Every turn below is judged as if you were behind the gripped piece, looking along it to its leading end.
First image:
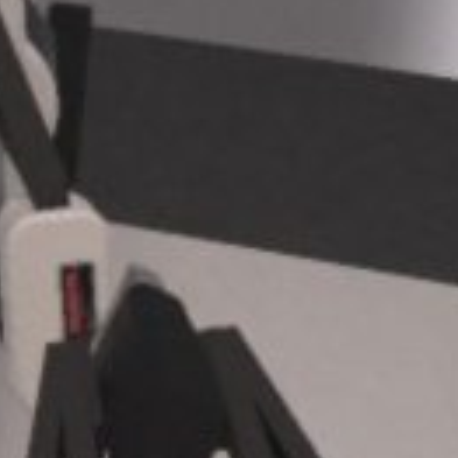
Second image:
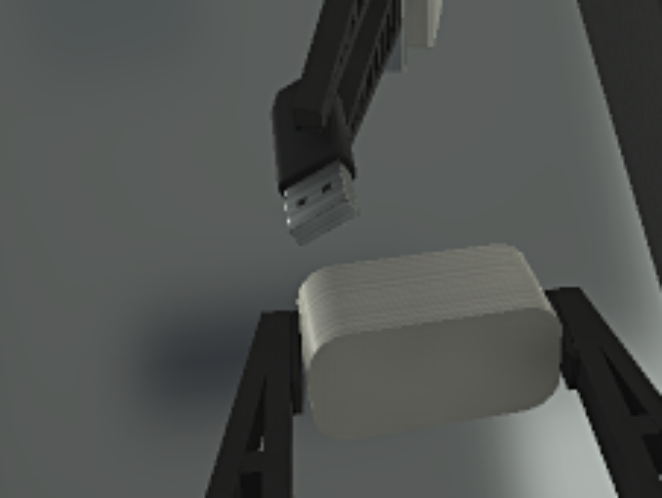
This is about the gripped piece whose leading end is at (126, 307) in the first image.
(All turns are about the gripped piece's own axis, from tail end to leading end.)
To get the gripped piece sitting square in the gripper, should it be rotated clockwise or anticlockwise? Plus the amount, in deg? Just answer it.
30° anticlockwise
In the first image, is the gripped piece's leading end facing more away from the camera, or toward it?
Away
